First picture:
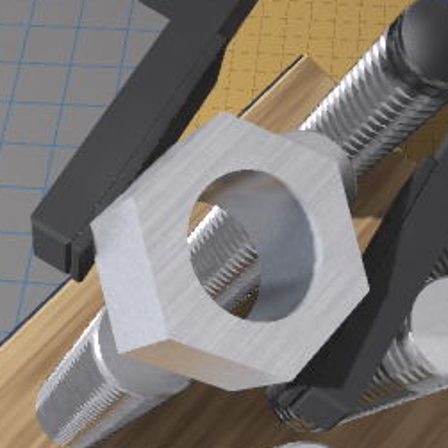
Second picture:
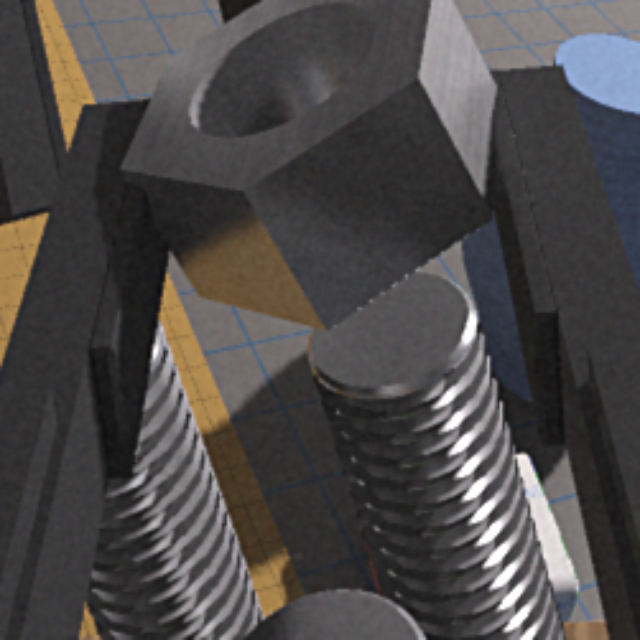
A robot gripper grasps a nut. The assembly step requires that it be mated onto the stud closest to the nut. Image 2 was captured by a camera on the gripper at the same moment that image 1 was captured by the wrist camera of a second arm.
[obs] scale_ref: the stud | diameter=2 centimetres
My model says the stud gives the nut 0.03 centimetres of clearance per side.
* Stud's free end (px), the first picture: (151, 339)
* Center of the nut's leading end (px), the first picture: (199, 269)
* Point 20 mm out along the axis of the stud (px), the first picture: (184, 310)
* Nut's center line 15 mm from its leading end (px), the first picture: (249, 248)
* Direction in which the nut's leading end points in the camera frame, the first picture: [-0.42, 0.12, 0.90]
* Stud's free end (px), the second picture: (389, 326)
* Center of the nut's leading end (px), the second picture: (355, 197)
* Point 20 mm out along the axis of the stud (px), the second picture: (344, 175)
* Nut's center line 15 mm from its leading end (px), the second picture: (291, 82)
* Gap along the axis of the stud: 21 mm
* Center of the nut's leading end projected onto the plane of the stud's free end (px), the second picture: (405, 362)
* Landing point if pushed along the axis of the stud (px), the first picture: (163, 305)
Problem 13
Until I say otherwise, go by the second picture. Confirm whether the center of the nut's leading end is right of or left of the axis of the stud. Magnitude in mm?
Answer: 0 mm
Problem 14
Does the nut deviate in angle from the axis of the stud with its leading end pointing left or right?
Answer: Right
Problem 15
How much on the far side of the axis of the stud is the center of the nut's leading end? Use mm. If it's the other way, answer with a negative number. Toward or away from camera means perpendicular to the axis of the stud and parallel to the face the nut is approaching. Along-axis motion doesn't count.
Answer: -6
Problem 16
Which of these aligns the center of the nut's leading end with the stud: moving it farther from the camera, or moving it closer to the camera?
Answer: Farther
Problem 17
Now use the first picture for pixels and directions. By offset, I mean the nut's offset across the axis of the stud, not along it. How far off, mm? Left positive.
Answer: -2 mm
